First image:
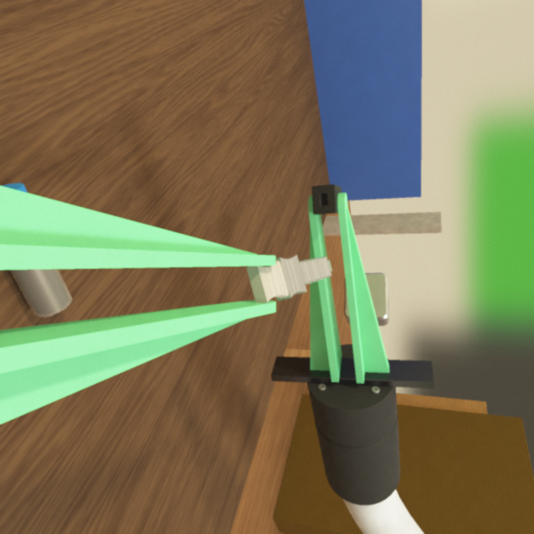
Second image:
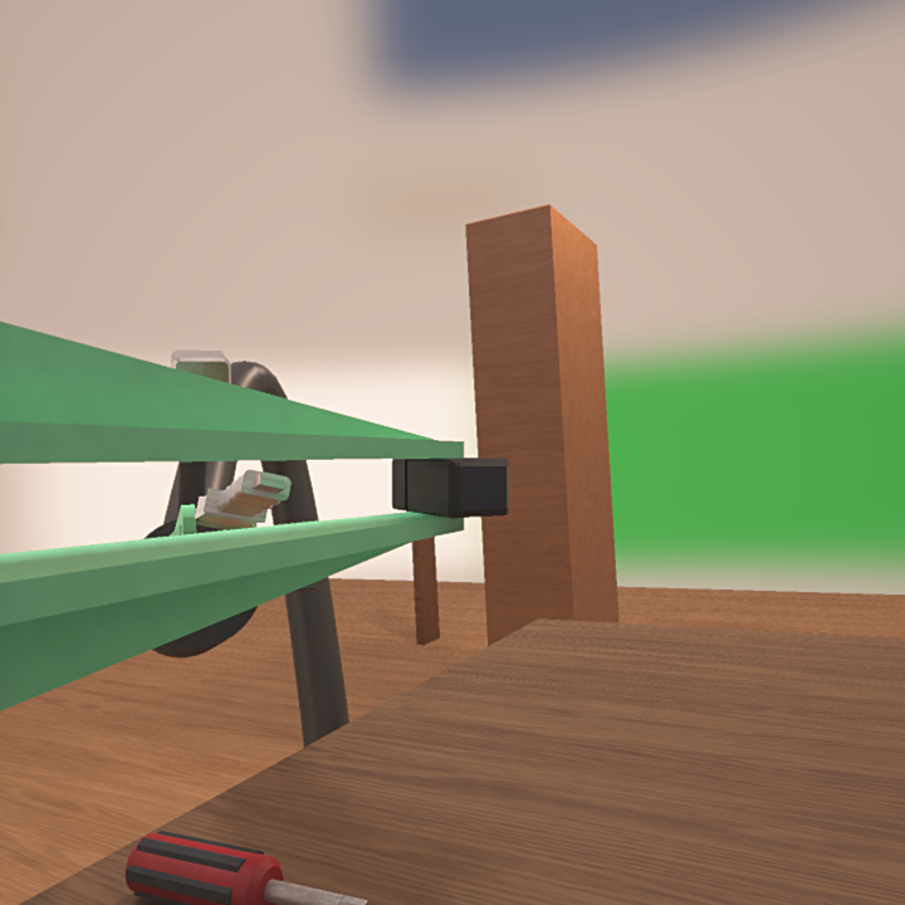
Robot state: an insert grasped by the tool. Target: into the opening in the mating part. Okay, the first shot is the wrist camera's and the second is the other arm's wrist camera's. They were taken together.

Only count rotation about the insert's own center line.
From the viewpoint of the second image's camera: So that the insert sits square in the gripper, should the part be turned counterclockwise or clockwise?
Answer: Counterclockwise
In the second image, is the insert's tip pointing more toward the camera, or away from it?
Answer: Toward
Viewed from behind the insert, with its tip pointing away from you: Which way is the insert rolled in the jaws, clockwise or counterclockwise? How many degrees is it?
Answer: Counterclockwise, 14 degrees
